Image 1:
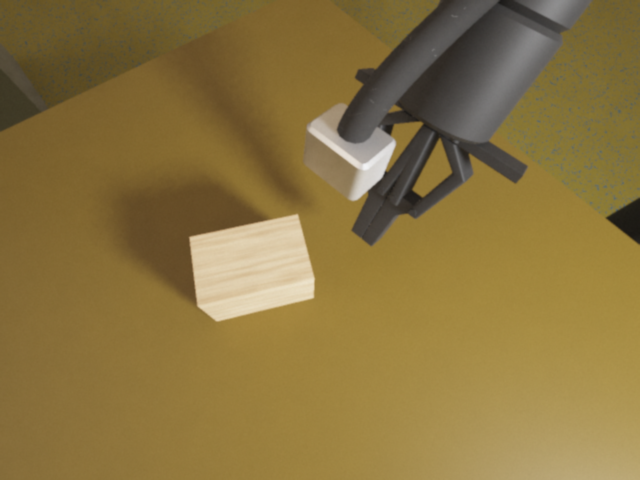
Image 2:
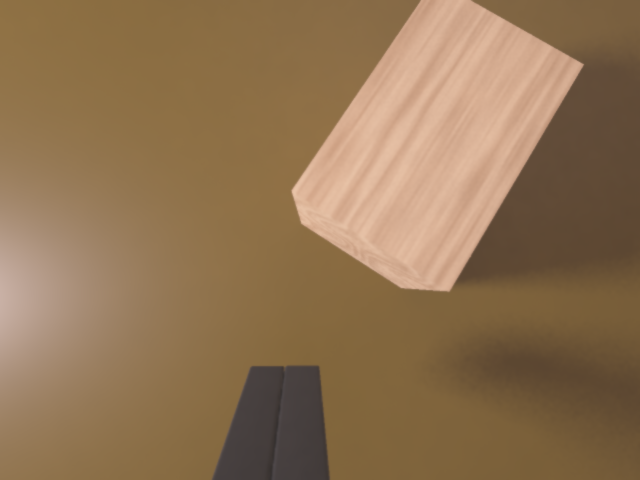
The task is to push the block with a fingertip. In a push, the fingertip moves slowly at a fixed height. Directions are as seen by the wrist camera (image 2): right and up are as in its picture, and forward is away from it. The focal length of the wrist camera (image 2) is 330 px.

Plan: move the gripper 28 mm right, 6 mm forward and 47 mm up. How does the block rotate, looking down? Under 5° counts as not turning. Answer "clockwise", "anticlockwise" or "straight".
straight
